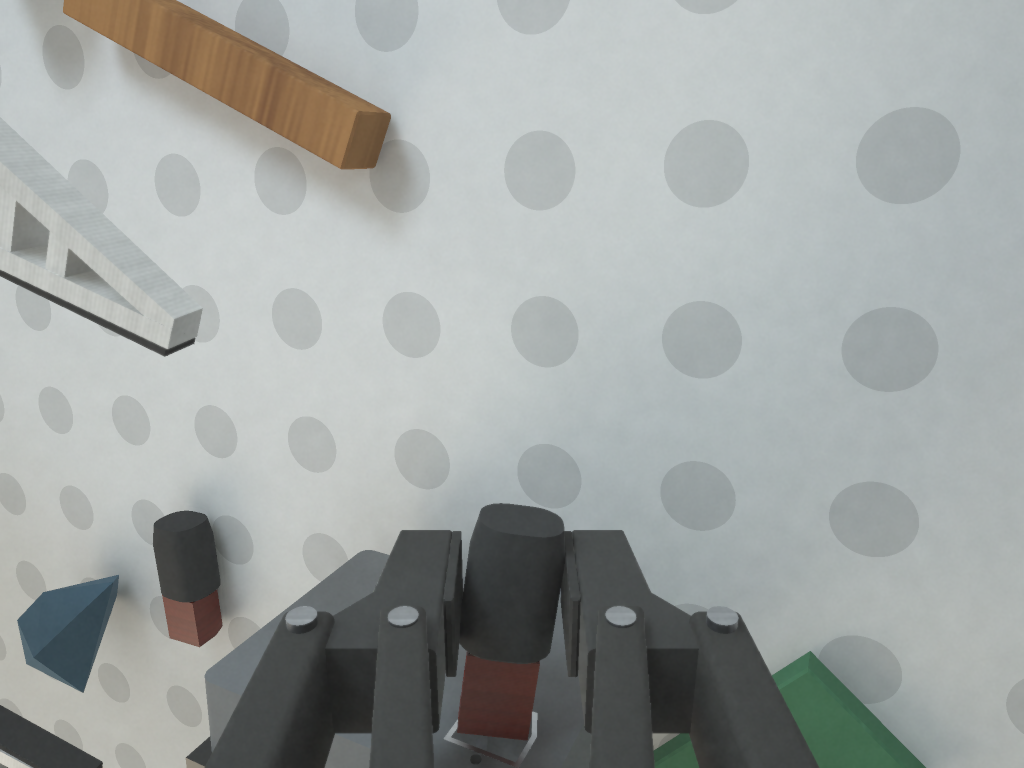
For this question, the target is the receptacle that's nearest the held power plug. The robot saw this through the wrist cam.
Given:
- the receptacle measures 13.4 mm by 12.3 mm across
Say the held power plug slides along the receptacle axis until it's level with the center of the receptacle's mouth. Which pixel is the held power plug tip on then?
(492, 728)

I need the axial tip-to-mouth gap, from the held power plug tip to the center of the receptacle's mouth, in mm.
2.8

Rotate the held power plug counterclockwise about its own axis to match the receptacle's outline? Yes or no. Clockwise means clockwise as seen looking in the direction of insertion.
No

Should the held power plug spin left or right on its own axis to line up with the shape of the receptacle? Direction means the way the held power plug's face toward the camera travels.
Left

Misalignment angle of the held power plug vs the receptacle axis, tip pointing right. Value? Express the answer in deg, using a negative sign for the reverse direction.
-5

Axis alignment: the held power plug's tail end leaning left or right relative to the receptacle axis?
Right

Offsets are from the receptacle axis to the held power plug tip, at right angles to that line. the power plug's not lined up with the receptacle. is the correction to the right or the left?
to the right

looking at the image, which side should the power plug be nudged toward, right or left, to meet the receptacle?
right

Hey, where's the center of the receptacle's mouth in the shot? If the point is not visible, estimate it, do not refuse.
(497, 727)

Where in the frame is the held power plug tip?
(492, 716)

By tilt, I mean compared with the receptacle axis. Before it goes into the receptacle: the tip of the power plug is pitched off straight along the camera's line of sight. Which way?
Toward the lens

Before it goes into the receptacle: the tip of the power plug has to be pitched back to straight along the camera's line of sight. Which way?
Away from the lens

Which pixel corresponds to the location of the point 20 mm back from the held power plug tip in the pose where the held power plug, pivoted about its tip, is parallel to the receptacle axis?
(496, 626)

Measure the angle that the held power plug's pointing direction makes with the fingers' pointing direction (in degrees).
97

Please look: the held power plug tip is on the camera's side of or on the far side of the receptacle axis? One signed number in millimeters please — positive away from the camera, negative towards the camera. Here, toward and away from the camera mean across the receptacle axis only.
-0.1

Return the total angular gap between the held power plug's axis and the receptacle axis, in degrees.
7
